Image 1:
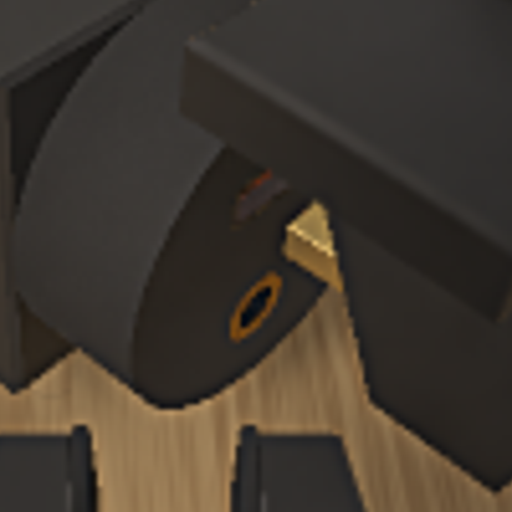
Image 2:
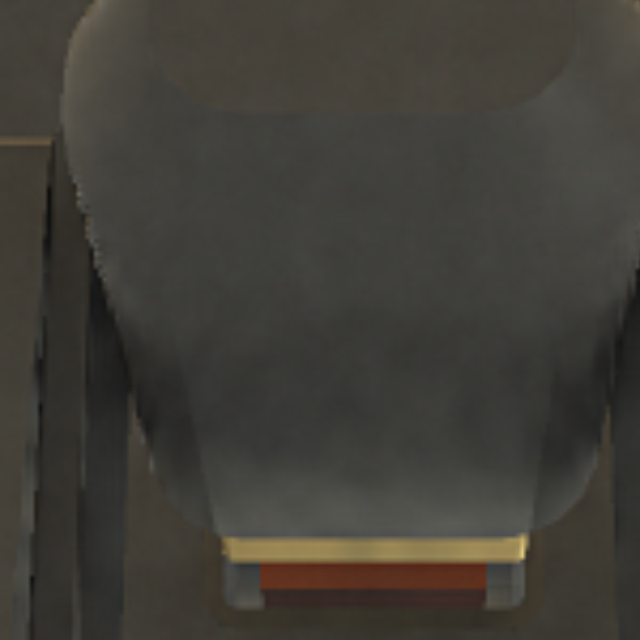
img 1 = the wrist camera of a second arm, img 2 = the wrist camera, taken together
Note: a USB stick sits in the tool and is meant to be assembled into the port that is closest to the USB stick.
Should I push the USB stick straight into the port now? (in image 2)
Yes. It's lined up and straight, so slide it straight in.
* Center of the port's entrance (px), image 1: [274, 181]
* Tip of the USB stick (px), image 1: [319, 211]
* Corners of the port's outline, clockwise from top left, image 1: [240, 192], [312, 138], [307, 171], [235, 226]
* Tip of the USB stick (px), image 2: [375, 507]
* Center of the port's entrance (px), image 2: [373, 547]
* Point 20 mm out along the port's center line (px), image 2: [373, 410]
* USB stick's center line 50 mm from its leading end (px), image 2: [363, 5]
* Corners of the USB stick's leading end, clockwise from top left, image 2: [227, 453], [522, 453], [524, 563], [225, 563]
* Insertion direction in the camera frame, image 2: [0.00, 0.44, 0.90]
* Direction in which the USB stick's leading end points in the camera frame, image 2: [0.01, 0.43, 0.90]
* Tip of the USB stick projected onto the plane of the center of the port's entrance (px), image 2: [375, 547]
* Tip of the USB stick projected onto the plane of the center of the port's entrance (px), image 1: [274, 181]

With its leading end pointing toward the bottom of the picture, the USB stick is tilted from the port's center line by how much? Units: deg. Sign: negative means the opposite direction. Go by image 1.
0.4
